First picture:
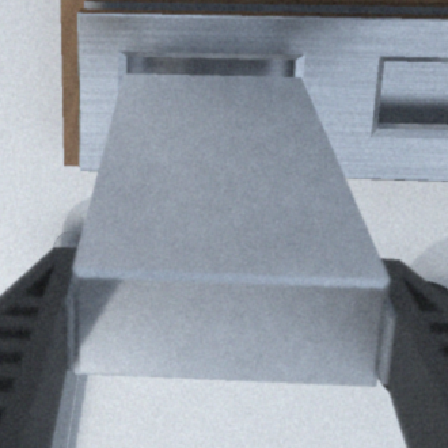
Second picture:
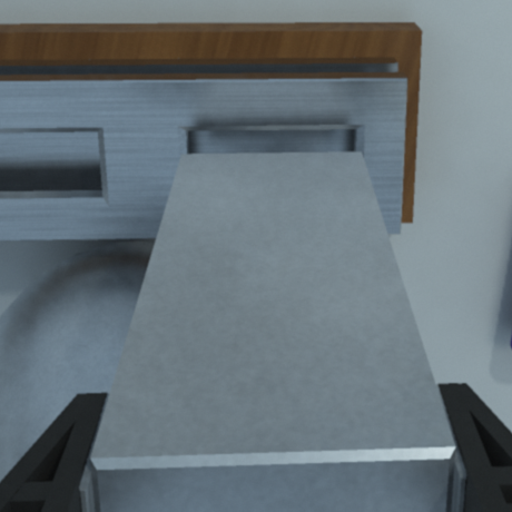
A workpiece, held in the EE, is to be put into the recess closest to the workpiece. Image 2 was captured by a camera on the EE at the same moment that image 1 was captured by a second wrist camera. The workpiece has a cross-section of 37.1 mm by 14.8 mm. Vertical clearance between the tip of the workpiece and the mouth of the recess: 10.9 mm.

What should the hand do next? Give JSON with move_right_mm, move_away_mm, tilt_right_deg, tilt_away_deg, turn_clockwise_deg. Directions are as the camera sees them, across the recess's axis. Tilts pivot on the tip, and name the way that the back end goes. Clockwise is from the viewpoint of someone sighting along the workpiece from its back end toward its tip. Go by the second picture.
{"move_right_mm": 0.0, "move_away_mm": -0.1, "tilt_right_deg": 0, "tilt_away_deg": 0, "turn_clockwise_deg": 0}
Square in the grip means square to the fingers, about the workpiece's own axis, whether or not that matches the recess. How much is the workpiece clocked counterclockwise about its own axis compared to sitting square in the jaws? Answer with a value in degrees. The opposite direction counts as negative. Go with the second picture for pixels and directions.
0.0
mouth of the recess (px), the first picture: x=209, y=93
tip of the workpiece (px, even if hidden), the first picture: x=210, y=108
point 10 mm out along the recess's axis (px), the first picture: x=210, y=107
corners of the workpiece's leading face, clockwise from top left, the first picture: x=127, y=76, x=296, y=79, x=292, y=139, x=127, y=135
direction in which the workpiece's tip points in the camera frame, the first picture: [0.07, -0.35, 0.94]
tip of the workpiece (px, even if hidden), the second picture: x=272, y=184
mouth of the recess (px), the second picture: x=272, y=165
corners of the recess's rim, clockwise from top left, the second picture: x=185, y=133, x=357, y=131, x=355, y=196, x=188, y=198
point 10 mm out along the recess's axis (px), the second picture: x=272, y=182
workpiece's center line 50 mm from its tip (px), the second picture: x=273, y=314
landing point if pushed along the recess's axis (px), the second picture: x=272, y=165
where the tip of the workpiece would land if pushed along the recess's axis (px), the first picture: x=209, y=93
